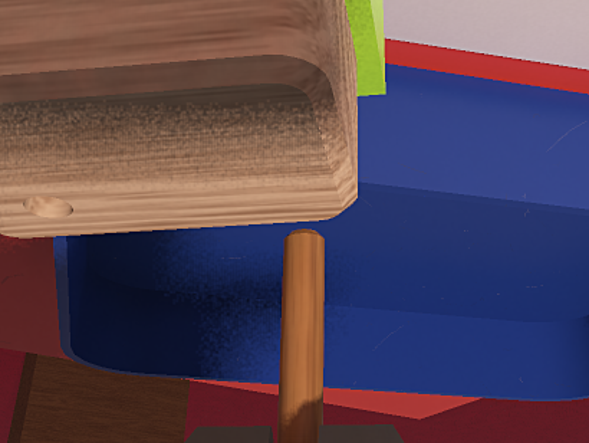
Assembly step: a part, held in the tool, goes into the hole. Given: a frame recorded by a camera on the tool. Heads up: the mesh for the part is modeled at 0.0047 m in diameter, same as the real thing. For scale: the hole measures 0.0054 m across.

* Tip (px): (304, 233)
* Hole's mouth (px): (48, 207)
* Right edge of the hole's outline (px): (73, 209)
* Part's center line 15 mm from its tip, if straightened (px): (300, 364)
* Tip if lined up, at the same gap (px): (45, 220)
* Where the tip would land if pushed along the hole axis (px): (305, 220)
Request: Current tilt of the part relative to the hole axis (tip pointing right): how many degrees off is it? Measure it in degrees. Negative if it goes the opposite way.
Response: -1
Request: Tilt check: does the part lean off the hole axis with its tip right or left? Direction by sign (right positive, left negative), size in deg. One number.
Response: -1
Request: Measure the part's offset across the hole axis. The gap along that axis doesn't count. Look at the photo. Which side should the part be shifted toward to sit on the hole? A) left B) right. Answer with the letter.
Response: A
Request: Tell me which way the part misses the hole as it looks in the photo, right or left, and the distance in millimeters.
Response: Right, 29 millimeters
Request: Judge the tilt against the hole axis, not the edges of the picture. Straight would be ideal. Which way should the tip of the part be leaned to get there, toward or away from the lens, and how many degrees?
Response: Away from the lens, 6°
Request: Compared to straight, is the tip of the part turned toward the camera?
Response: Yes
